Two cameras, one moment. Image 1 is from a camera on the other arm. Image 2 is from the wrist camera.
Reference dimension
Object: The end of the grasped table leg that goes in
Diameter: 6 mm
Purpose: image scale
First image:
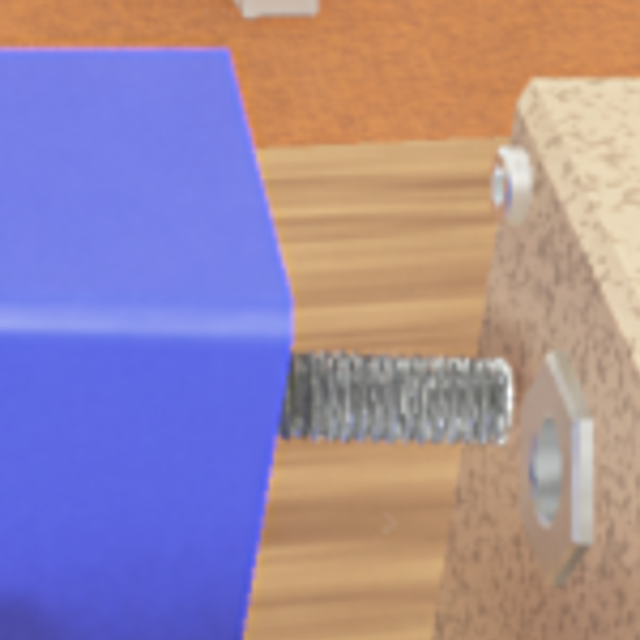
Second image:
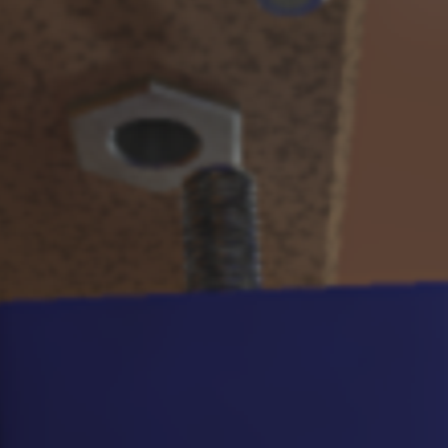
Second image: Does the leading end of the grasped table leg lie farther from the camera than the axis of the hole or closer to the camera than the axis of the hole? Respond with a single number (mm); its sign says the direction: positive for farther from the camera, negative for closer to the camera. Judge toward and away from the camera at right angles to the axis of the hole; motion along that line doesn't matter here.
-1

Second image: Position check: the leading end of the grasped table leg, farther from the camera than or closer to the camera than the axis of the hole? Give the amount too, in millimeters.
1 mm closer

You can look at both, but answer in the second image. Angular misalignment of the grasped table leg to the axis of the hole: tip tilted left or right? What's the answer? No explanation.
left

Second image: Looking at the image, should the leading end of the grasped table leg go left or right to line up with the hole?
left
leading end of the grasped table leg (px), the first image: [500, 402]
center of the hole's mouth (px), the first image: [544, 469]
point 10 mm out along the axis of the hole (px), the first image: [392, 470]
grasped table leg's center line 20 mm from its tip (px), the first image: [188, 391]
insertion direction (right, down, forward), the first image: [0.99, 0.00, 0.14]
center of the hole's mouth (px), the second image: [155, 144]
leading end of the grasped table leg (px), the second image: [218, 181]
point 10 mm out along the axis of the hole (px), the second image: [154, 259]
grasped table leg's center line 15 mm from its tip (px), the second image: [226, 358]
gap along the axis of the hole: 4 mm
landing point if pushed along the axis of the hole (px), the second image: [218, 141]
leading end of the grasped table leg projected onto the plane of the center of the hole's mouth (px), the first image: [554, 402]
